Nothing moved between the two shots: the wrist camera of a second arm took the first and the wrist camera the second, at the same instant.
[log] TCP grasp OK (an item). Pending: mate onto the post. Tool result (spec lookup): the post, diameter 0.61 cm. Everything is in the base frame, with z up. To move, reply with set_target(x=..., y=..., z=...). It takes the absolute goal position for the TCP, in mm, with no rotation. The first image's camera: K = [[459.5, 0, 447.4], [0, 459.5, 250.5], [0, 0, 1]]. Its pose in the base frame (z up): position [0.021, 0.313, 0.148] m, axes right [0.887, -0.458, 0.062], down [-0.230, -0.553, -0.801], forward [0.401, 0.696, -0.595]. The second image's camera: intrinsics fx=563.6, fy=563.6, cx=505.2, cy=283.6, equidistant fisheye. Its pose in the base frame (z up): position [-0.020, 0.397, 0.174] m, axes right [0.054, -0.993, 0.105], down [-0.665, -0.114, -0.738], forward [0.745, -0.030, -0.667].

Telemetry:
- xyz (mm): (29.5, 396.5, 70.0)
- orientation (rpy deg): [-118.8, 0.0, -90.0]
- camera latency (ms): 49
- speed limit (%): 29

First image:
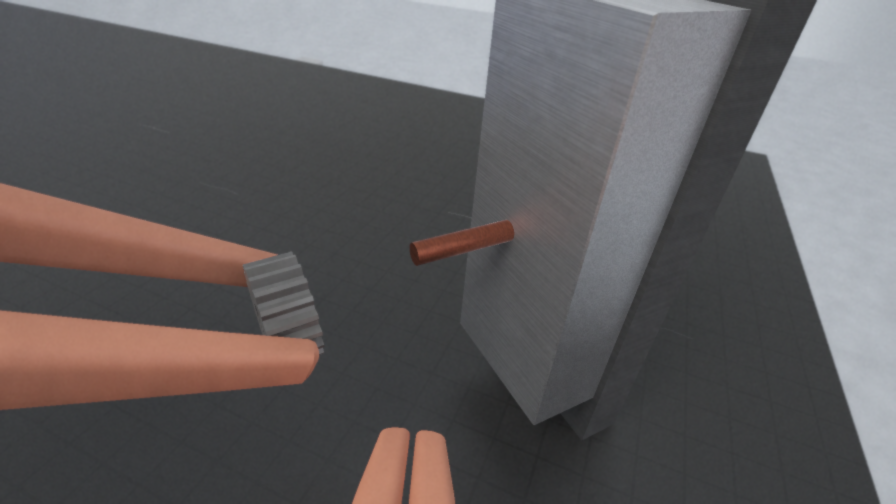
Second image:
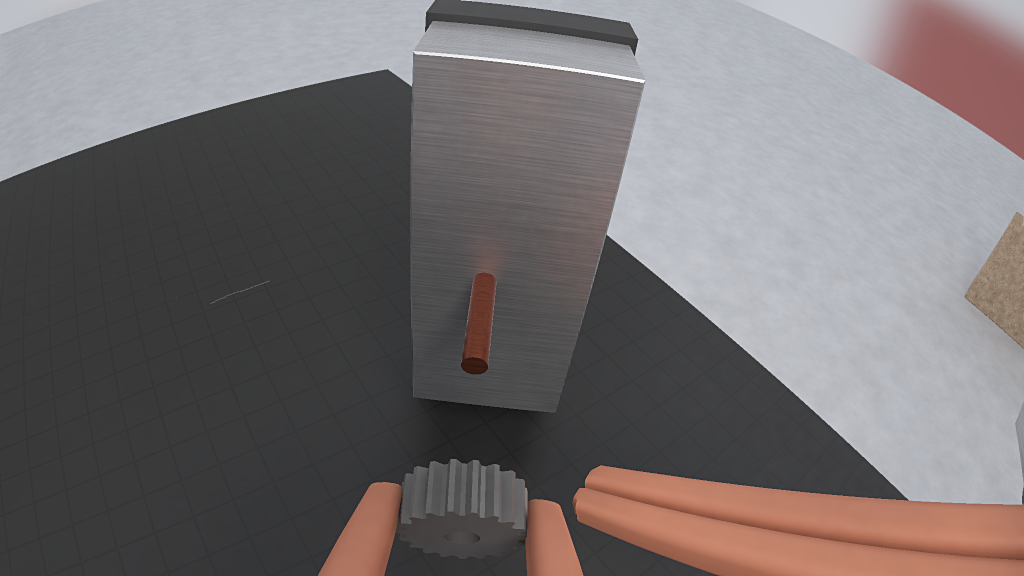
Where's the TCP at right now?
(29.5, 396.5, 70.0)
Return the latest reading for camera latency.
49 ms
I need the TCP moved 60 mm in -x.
set_target(x=-30.5, y=396.5, z=70.0)
